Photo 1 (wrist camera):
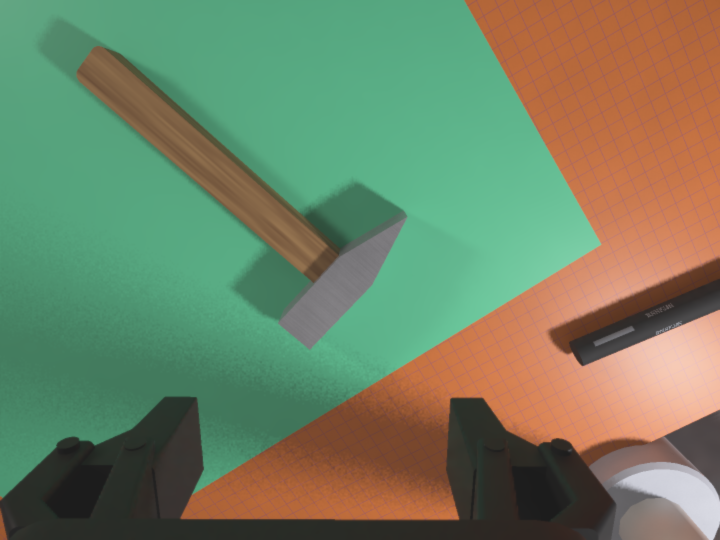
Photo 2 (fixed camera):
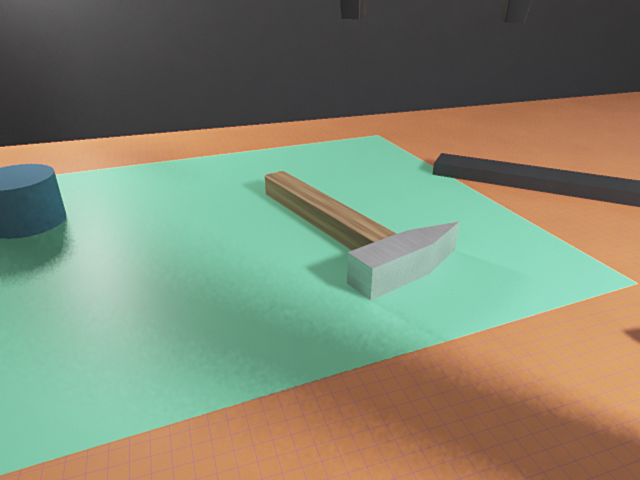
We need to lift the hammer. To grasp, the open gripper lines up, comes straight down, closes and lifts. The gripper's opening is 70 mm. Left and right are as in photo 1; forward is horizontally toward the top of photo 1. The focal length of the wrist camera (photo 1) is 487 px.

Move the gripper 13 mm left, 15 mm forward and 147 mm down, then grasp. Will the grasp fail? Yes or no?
Yes

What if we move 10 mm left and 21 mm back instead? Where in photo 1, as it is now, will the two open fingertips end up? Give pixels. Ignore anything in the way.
(172, 497) and (410, 498)

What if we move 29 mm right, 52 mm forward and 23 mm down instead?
(305, 238) and (538, 238)

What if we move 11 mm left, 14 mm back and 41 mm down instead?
(208, 404) and (396, 404)

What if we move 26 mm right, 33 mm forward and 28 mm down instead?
(301, 293) and (519, 293)
